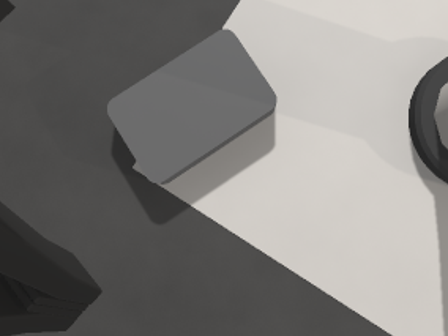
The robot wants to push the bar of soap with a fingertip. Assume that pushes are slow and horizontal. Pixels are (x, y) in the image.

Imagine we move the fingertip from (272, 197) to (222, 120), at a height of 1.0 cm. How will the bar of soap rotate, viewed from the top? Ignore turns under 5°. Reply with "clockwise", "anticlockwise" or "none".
anticlockwise
